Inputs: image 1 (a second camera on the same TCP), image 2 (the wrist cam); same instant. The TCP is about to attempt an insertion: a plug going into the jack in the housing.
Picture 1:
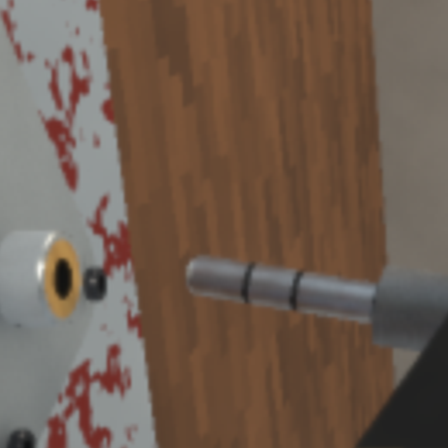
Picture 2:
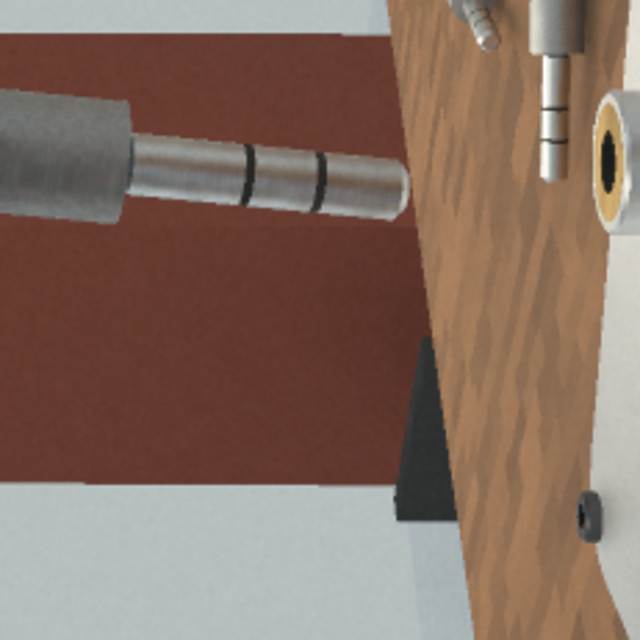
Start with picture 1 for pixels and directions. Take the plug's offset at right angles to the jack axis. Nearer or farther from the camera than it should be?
nearer
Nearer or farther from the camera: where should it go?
farther
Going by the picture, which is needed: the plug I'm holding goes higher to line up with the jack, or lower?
lower
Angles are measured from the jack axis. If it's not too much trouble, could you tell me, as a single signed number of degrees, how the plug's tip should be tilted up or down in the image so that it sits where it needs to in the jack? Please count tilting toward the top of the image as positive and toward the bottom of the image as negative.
-9°
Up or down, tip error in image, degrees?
Up 9°
